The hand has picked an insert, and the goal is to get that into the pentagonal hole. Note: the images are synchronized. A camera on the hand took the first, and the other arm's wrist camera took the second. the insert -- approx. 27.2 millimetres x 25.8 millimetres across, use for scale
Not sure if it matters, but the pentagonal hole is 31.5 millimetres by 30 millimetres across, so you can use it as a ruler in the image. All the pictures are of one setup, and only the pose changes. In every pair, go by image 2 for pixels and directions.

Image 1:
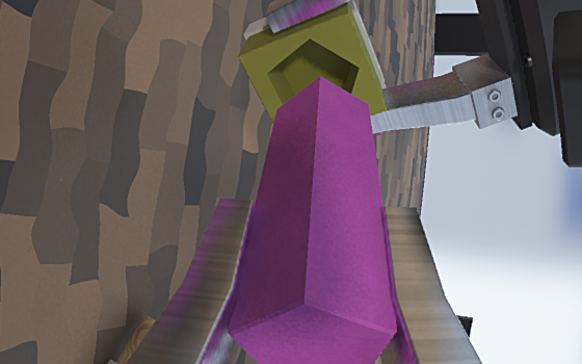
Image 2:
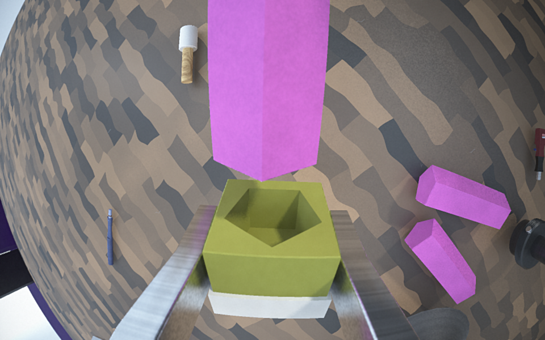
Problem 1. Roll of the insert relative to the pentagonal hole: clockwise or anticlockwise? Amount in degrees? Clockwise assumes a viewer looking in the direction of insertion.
0°
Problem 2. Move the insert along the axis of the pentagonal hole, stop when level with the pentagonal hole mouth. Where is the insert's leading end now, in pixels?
(264,216)
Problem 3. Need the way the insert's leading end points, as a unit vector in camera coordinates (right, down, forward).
[-0.03, 0.88, 0.48]

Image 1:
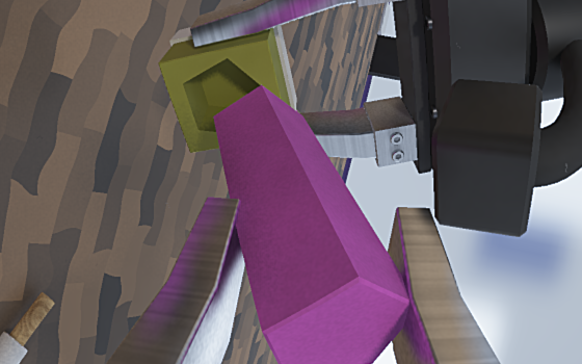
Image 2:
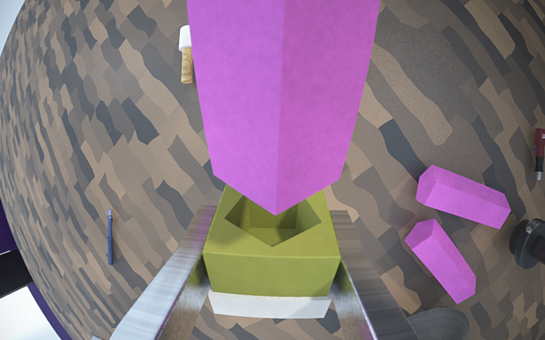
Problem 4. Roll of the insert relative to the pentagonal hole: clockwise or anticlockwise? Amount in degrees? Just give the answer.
0°
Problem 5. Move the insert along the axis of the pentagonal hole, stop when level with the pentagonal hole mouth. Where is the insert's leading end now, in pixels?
(273,242)
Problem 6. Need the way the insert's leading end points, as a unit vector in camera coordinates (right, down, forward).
[-0.02, 0.72, 0.70]

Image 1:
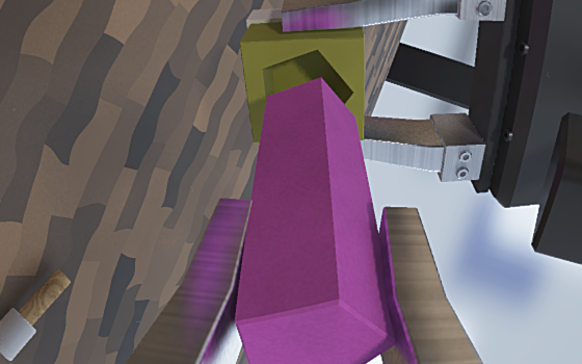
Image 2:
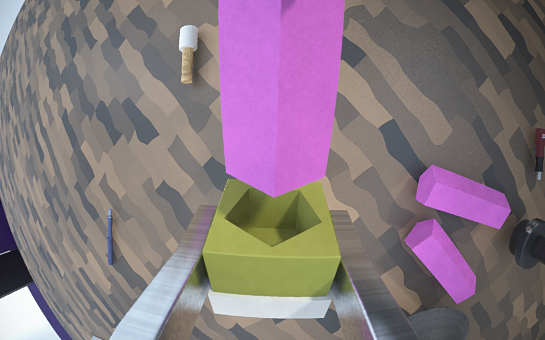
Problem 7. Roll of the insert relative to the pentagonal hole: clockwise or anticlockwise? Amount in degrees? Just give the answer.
0°
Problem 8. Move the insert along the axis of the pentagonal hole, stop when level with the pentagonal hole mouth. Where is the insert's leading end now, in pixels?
(273,214)
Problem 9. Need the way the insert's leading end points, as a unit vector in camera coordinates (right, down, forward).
[-0.03, 0.85, 0.53]

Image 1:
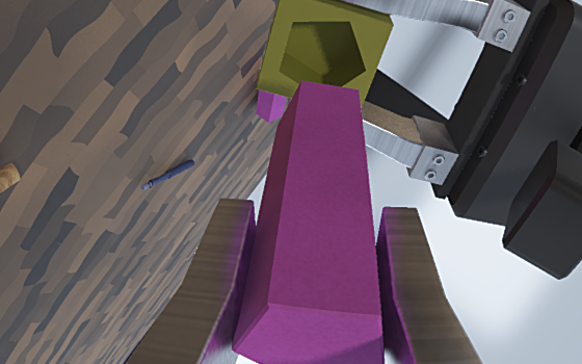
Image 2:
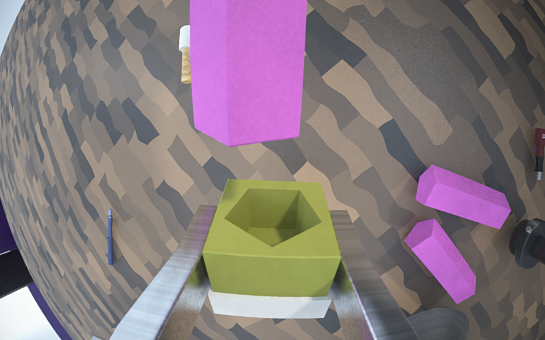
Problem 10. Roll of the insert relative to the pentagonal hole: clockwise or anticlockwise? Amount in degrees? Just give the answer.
10° clockwise
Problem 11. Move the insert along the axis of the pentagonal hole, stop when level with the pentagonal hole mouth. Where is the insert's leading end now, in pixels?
(250,216)
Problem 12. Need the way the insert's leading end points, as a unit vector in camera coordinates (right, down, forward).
[-0.03, 0.88, 0.48]

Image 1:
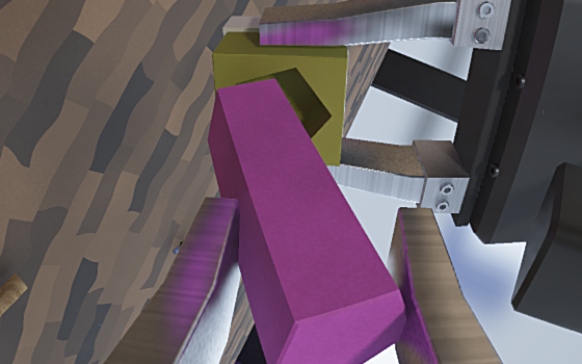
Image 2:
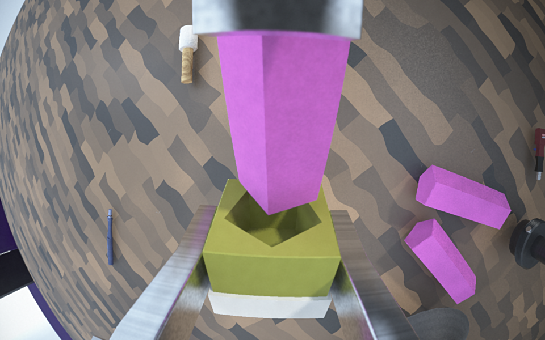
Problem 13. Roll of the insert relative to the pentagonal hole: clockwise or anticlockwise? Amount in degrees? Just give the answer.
15° clockwise
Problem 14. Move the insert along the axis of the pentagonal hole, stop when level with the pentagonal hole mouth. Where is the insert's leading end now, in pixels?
(279,197)
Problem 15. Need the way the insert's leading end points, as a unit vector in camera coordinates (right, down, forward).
[0.01, 0.65, 0.76]

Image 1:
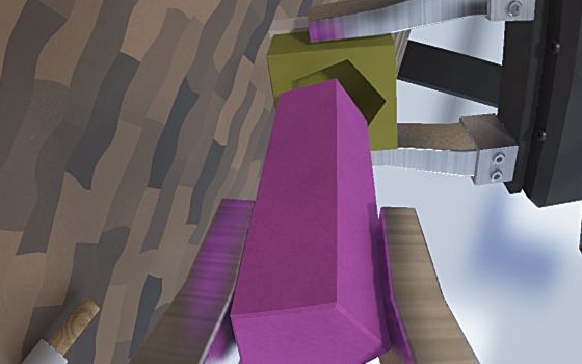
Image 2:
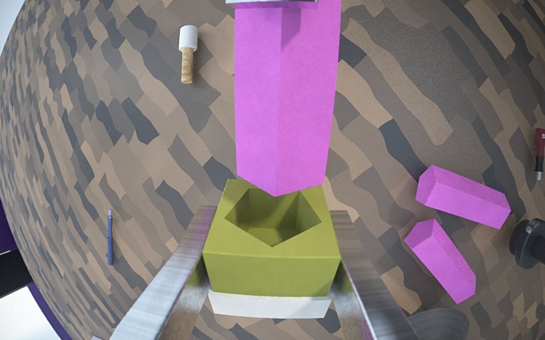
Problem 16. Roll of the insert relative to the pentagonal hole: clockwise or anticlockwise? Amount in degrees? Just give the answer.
7° clockwise
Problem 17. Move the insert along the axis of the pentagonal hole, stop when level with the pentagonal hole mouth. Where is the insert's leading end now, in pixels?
(279,202)
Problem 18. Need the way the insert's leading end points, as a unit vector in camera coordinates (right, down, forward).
[-0.03, 0.88, 0.47]
